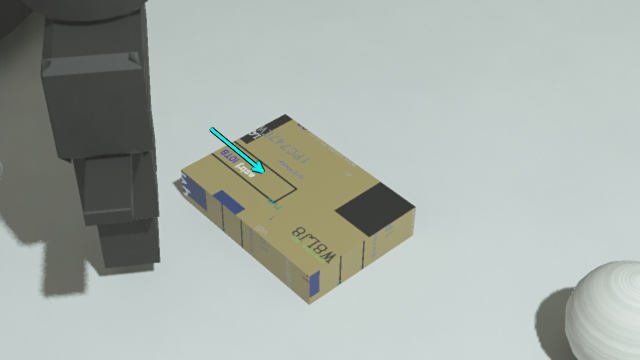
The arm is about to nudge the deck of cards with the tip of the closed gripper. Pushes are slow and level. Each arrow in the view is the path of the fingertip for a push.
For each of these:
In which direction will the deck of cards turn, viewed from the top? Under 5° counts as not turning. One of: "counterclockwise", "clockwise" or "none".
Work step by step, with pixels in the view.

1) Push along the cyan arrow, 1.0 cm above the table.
Center of mass: (296, 202)
Path: (211, 129) to (262, 170)
The line of the push goes through the center of mass.
That leaves almost no lever to turn it.
Answer: none
